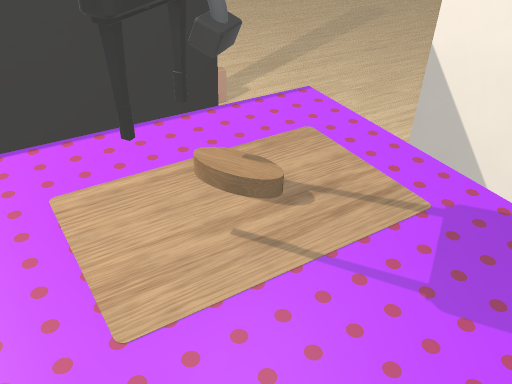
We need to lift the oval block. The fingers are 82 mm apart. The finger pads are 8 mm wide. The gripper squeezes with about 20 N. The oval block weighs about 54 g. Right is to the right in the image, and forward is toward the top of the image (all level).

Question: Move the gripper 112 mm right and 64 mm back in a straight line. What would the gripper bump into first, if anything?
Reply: Nothing
